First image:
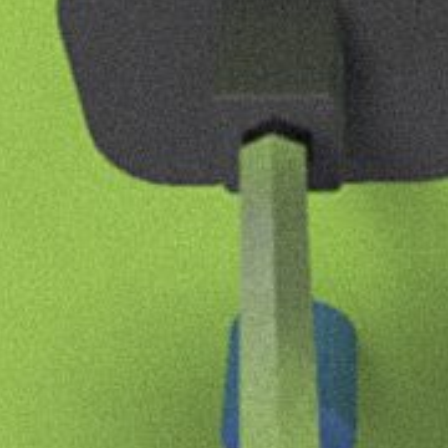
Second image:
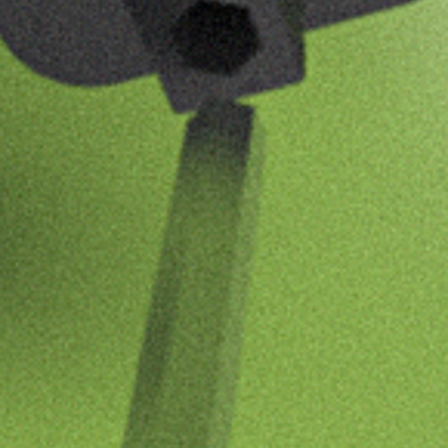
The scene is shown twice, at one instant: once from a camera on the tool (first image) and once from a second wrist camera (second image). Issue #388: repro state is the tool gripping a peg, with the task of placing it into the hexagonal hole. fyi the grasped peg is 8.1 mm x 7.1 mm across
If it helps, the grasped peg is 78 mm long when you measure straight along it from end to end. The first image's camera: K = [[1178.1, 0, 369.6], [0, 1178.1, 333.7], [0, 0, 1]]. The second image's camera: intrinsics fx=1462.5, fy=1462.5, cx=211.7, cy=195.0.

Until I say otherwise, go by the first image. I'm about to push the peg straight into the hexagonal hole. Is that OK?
Not yet. Tilt the peg's back end 4 degrees left, pivoting on its tip. Shift the peg 6 mm away from the camera. Then push it straight in.
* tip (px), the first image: [273, 161]
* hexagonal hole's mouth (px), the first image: [278, 148]
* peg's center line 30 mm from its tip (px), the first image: [279, 381]
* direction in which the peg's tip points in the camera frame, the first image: [-0.07, -0.79, 0.61]
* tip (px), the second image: [227, 129]
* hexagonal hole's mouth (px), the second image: [215, 38]
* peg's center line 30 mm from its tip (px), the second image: [192, 345]
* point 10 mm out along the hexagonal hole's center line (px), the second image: [211, 93]
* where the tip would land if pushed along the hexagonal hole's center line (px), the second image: [229, 84]
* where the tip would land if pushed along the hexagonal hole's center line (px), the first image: [277, 112]
